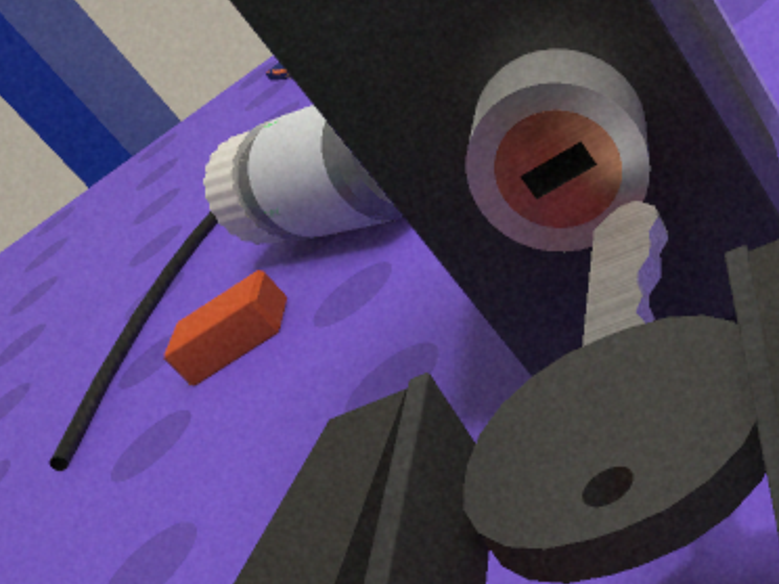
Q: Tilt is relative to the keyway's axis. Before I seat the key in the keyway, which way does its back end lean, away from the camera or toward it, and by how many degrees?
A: Away from the camera, by 1.8 degrees.
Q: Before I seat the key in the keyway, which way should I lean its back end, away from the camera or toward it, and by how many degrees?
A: Toward the camera, by 1.8 degrees.
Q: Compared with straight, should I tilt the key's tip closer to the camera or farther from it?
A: Farther from the camera.
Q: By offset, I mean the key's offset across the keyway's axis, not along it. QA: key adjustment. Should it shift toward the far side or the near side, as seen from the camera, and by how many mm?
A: Near side, 3 mm
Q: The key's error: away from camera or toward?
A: Away from the camera.
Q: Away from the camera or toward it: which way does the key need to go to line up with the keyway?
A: toward
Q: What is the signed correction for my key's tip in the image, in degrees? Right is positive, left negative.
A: -2.8°
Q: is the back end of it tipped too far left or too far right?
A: left
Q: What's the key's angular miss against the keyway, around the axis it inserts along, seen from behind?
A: 7.3 degrees clockwise
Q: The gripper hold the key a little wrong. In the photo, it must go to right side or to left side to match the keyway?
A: Left side
